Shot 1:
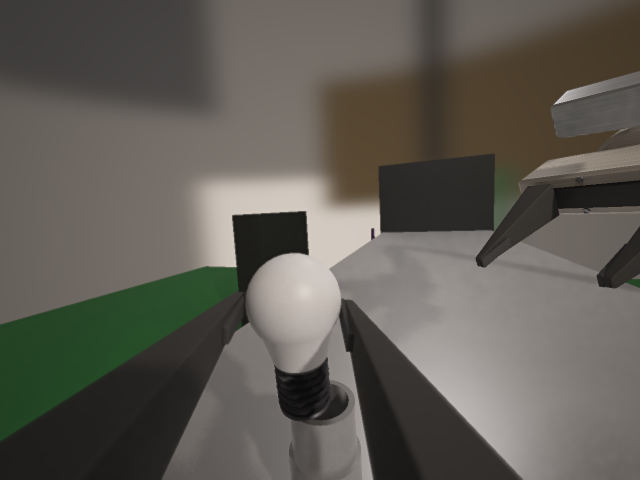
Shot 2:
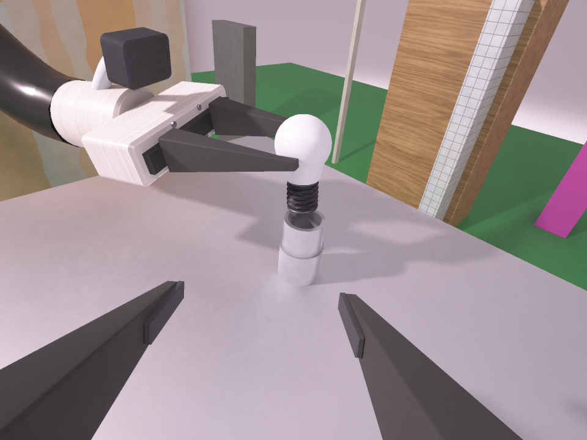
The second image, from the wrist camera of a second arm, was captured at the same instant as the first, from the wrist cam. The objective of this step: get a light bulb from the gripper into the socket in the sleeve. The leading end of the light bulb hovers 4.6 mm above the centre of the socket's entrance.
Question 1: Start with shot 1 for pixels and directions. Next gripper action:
Swing the light bulb's rear end 2.2° right and 5.7° to the far side, pivoting on its lower end. Move the light bulb 0.84 cm right and 0.57 cm to the far side. Then guide it straight in.
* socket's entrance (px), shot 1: (322, 399)
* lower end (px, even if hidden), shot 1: (305, 400)
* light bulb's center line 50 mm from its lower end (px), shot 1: (294, 307)
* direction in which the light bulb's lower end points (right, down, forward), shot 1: [0.09, 0.97, 0.21]
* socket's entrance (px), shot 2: (304, 218)
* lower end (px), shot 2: (302, 207)
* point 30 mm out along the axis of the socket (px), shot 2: (308, 186)
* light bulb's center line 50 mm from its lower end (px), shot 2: (303, 148)
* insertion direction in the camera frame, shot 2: [-0.08, 0.81, 0.58]
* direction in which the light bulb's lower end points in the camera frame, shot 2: [0.00, 0.85, 0.52]
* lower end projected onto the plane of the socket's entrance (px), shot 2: (301, 211)
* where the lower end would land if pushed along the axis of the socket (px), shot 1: (306, 409)
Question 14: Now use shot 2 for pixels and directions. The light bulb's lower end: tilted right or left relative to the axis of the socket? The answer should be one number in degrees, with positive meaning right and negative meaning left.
4.9
